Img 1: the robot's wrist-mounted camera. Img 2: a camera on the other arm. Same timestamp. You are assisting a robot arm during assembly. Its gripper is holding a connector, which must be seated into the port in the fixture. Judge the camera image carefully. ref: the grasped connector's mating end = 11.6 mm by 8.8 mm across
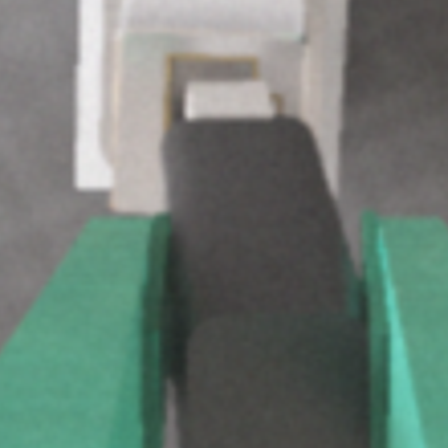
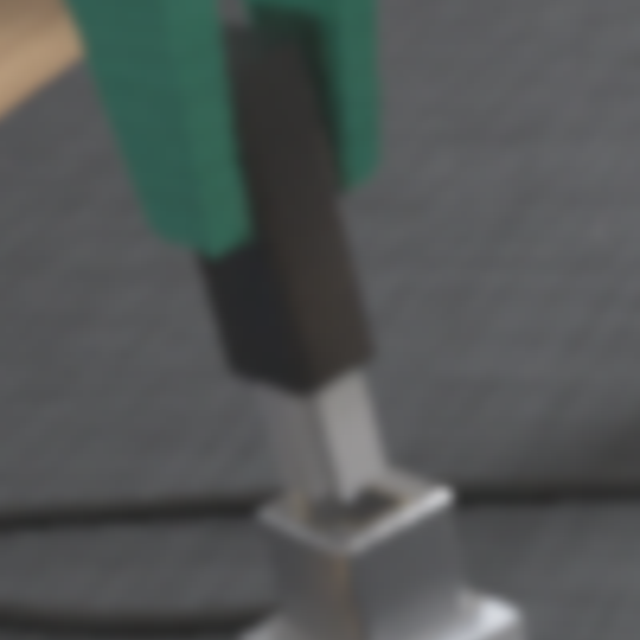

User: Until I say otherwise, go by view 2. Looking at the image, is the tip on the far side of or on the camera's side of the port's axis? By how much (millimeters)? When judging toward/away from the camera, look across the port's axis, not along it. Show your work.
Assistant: View 2: tip at [333, 474], port at [351, 501]
View 1: tip at [226, 147], port at [209, 126]
Let g be the gap along the axis, d the offset away from view 2's camera, and s the offset to the right in view 2
s ≈ -1.5 mm
In view 2 it looks 3.5 mm out along the axis: 0.88 g + 0.47 d = 3.5
In view 1 it looks 1.7 mm out along the axis: 0.32 g + 0.79 d - 0.53 s = 1.7
Solving: g = 4.3 mm, d = -0.6 mm
Answer: Camera's side, 0.6 mm
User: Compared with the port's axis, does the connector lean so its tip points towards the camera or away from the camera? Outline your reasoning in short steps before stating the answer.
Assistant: If it were straight, the connector would be seen about 63° from end-on
It's seen about 61° from end-on
Its rear end leans 63 - 61 = 2° towards the camera, so its tip points away from the camera
Answer: Away
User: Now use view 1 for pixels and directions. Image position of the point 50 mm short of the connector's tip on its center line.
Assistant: [273, 393]
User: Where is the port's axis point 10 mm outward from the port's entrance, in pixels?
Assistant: [207, 164]
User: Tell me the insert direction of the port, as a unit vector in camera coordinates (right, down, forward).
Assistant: [-0.01, -0.29, 0.96]
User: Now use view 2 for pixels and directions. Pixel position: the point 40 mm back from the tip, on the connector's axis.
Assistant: [250, 168]
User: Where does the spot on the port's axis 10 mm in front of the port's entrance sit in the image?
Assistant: [336, 426]
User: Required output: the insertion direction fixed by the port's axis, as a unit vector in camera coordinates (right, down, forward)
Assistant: [0.13, 0.84, 0.53]
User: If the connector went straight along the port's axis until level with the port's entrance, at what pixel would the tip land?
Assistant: [339, 505]
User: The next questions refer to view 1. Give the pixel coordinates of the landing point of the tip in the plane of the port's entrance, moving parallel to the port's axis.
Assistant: [226, 131]
